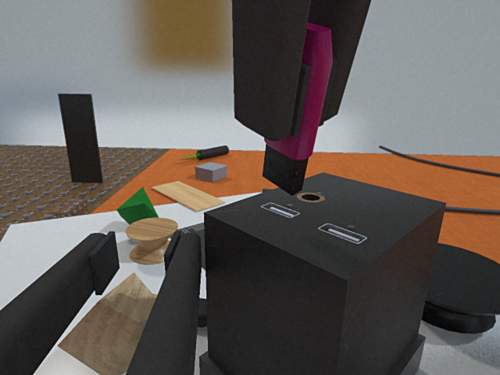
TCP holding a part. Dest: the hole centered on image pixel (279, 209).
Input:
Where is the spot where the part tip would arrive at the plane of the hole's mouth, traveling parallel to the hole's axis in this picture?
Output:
[279, 224]

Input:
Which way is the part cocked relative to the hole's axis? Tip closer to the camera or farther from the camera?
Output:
farther

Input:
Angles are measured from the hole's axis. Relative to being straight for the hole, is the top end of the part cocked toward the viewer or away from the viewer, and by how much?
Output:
Toward the viewer, 18°

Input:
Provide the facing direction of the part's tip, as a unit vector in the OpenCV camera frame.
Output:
[-0.07, 0.80, 0.60]

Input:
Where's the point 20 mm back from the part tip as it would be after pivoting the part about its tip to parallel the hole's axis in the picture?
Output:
[284, 113]

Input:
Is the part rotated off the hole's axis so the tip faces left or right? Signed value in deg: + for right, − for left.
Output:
-5

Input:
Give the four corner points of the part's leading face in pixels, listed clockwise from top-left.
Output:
[261, 176], [272, 171], [302, 190], [292, 196]

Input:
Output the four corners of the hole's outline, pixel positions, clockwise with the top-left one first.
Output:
[261, 206], [270, 203], [299, 213], [289, 217]

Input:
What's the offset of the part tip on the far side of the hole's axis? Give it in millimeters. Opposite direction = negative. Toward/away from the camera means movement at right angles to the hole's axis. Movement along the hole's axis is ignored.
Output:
-11.0

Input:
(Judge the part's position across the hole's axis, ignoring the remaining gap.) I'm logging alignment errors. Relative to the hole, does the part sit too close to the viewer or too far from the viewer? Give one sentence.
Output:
It sits too close to the viewer.

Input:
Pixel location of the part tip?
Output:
[281, 183]

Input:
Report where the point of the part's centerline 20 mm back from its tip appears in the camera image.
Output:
[291, 120]
